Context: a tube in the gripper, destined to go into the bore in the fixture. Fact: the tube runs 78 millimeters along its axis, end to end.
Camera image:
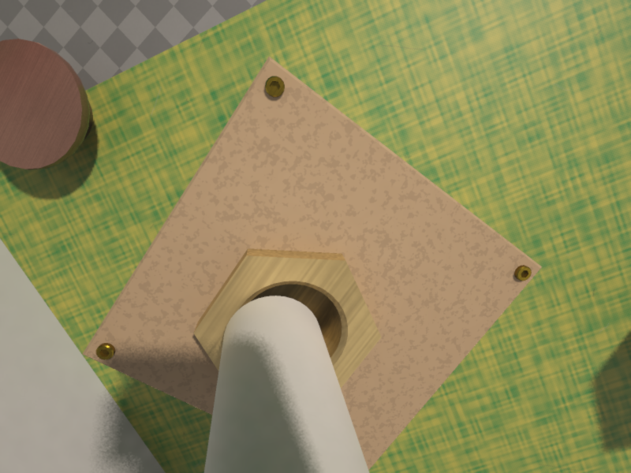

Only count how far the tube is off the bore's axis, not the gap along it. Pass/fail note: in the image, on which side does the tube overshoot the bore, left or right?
Left
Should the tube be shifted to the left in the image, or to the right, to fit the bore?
It should be shifted to the right.
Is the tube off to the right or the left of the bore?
It's off to the left.
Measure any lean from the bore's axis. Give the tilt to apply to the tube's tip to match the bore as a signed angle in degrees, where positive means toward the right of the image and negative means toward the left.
+3°
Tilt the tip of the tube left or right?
Right
